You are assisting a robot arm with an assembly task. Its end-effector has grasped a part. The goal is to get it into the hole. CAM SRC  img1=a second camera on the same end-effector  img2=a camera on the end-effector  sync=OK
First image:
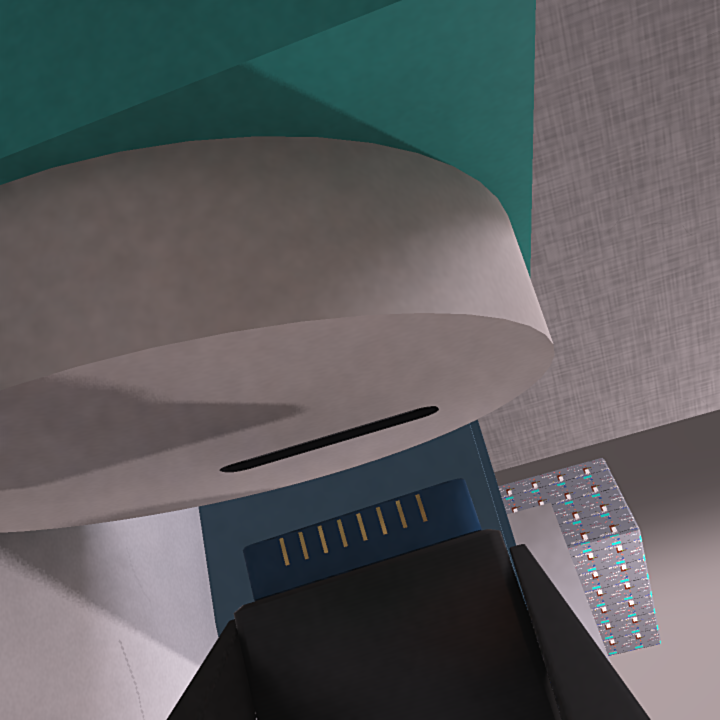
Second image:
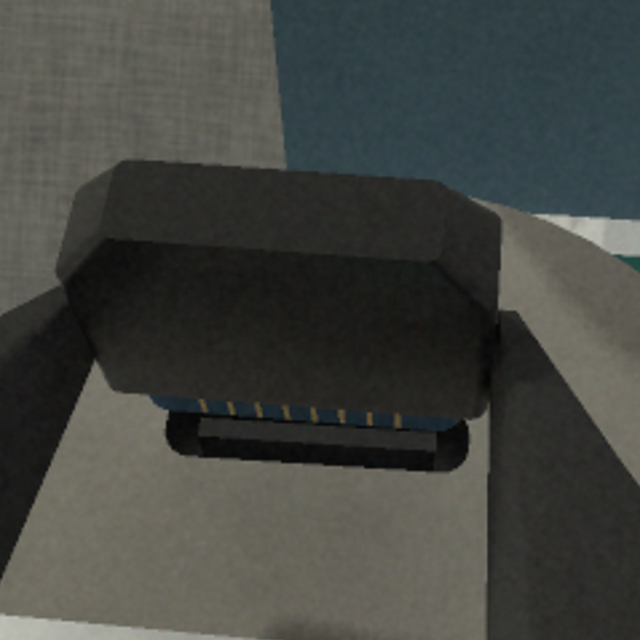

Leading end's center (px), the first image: (352, 514)
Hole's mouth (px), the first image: (327, 440)
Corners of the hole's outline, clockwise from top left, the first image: (212, 469), (435, 403), (441, 412), (233, 473)
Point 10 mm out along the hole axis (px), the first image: (344, 511)
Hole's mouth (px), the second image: (317, 431)
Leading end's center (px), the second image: (306, 389)
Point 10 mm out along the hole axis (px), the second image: (316, 393)
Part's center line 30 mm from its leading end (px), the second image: (280, 244)
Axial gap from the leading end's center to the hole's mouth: 10.6 mm
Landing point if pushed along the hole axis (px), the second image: (308, 430)
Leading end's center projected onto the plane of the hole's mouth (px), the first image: (334, 438)
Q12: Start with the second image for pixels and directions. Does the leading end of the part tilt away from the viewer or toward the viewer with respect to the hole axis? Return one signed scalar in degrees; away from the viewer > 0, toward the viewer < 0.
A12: +1
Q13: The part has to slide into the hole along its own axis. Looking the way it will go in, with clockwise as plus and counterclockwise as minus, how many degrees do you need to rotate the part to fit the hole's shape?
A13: -2°
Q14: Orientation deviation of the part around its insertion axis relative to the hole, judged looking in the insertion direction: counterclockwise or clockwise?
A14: clockwise
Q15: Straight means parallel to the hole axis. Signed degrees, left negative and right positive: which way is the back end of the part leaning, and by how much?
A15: -3°
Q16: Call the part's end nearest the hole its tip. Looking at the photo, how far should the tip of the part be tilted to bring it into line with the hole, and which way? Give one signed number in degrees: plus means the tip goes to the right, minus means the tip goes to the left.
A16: -3°
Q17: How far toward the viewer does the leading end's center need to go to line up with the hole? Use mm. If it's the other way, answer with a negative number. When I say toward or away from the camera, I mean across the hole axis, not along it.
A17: +0.2
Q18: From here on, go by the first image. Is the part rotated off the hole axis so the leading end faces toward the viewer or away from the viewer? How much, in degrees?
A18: Away, 1 degree
